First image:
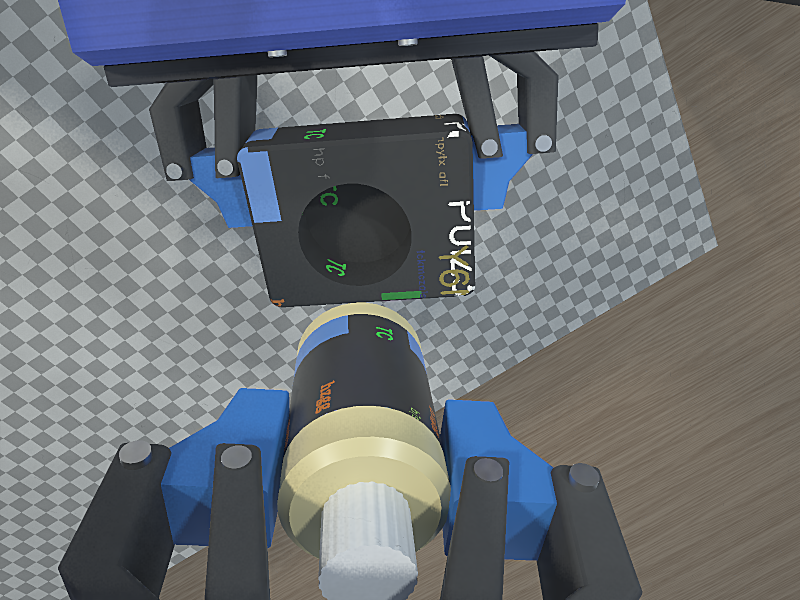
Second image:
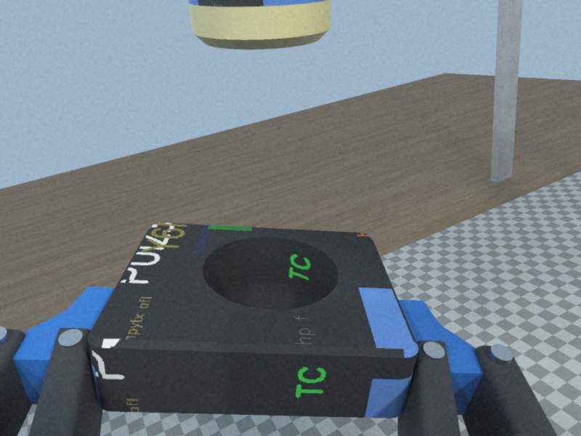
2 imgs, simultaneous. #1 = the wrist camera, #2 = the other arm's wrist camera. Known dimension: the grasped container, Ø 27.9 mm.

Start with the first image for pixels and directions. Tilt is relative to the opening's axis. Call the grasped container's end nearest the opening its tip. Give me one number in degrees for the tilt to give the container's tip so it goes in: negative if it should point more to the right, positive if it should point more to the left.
-4°

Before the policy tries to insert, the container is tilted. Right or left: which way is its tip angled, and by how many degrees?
Left, 4 degrees

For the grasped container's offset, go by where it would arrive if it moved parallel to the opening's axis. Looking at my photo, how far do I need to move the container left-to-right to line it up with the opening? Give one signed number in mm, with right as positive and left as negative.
-5.4 mm

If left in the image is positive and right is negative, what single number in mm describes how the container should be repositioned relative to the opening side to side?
+5.4 mm

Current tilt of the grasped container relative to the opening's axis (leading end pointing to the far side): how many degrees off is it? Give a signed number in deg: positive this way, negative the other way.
+6

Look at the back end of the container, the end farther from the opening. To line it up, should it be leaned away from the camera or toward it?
Away

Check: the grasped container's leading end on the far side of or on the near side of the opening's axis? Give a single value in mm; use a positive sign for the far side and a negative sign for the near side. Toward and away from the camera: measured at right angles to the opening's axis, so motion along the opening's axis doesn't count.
+2.2

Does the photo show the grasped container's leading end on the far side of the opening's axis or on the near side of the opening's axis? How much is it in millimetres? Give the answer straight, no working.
2.2 mm to the far side

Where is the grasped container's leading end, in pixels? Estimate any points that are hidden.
(359, 353)

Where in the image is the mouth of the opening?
(355, 237)

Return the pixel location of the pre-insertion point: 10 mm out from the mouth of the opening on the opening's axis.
(352, 253)

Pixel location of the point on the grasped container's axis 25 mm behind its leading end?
(362, 421)

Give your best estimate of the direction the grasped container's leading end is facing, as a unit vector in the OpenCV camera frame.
[-0.08, -0.45, 0.89]

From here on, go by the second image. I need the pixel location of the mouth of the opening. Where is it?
(271, 268)

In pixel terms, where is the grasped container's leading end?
(262, 38)

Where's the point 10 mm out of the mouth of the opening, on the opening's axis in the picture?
(273, 232)

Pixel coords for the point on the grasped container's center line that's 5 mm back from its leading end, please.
(261, 12)

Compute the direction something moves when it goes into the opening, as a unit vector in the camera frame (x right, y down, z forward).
[-0.07, 0.90, 0.43]

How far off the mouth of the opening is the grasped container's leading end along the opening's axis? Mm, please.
52.7 mm

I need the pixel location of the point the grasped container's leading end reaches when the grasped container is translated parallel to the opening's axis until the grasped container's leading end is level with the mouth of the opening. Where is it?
(253, 260)

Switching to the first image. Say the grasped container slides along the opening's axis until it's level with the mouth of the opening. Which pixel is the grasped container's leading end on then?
(371, 246)

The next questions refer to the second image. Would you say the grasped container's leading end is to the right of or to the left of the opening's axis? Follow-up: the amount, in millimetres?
4.7 mm left

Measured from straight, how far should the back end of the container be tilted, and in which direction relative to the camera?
5°, away from the camera

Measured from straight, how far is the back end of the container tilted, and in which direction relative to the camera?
5°, toward the camera

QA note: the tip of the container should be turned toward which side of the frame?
Left

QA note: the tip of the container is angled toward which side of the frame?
Right
